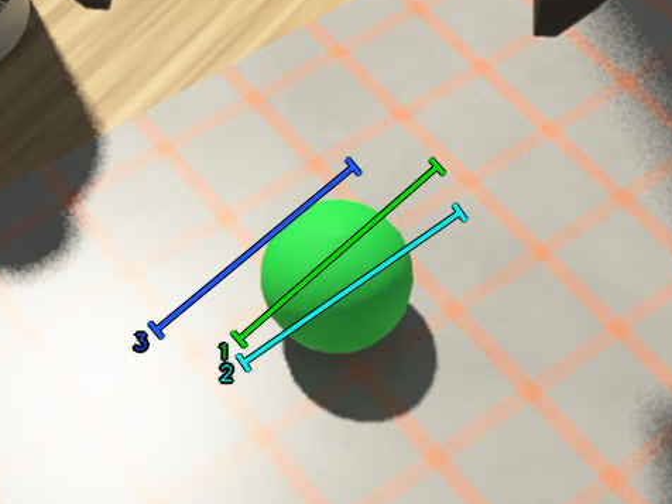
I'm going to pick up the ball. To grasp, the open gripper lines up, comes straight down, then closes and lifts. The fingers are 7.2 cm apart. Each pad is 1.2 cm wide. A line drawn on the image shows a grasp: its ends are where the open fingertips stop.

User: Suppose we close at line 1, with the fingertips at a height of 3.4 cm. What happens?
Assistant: It slips out of the fingers as they lift.
